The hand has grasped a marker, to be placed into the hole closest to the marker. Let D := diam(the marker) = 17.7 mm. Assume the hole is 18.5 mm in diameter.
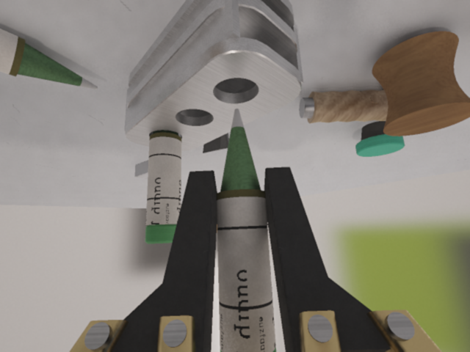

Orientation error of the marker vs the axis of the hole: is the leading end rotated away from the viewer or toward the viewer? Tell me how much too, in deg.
0°
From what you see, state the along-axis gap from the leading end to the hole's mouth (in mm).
7.8 mm
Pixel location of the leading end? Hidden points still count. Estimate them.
(236, 109)
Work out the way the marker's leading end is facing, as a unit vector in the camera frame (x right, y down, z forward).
[-0.04, -0.97, 0.23]
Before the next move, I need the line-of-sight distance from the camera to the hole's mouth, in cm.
10.2 cm
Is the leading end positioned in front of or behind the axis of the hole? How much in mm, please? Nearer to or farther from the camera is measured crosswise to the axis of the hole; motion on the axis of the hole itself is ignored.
0.0 mm
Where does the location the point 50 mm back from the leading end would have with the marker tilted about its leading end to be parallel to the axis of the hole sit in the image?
(242, 240)
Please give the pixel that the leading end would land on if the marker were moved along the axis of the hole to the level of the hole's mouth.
(235, 91)
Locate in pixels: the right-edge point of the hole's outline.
(258, 90)
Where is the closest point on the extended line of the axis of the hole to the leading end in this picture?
(236, 109)
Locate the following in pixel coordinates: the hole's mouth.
(235, 91)
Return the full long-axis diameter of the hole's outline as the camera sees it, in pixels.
46 px
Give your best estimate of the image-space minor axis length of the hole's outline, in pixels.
26 px
